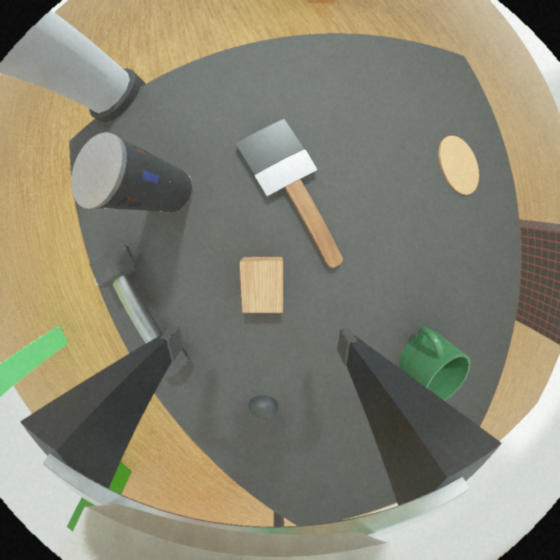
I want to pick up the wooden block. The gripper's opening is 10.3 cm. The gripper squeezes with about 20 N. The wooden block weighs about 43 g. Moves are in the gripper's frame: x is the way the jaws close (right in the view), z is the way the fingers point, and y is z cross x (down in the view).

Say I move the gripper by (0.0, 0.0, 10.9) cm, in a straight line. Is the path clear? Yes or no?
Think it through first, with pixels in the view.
Path of the gripper's tip: (257, 341) to (264, 290)
Height above the table: 12.6 cm to 1.7 cm
Nothing is in the way.
Answer: Yes

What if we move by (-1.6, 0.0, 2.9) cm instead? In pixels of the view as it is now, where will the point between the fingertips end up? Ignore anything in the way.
(238, 321)

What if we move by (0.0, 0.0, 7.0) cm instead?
(263, 303)
